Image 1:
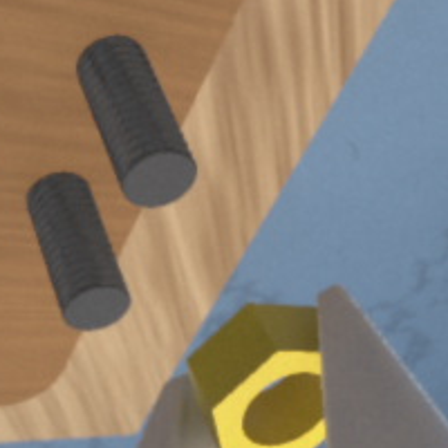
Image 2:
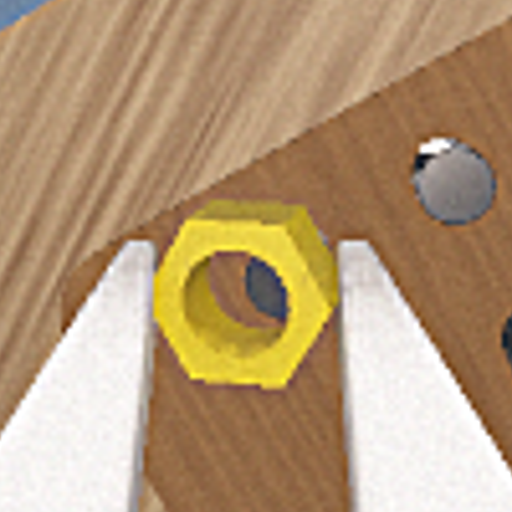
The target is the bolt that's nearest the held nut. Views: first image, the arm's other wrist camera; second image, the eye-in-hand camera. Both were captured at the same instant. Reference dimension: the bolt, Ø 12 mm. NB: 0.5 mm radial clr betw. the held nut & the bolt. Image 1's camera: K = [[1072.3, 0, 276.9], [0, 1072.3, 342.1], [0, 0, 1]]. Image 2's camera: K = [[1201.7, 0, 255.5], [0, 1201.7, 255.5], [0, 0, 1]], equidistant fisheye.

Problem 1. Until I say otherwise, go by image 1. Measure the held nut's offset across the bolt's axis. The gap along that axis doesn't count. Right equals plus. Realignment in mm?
-3 mm

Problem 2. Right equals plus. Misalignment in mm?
3 mm

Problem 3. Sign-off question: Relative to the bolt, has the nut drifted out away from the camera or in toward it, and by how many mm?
Out away from the camera, 5 mm

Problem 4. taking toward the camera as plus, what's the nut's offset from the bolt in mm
-5 mm

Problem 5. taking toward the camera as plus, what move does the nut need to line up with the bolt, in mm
+5 mm

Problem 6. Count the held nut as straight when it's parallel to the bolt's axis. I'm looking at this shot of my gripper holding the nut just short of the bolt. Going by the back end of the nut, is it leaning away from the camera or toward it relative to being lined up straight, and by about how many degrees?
Toward the camera, 11°

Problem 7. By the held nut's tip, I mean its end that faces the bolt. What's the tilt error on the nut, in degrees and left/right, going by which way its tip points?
6° left

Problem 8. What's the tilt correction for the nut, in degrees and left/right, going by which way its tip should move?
6° right

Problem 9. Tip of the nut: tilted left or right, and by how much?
Left by 6°
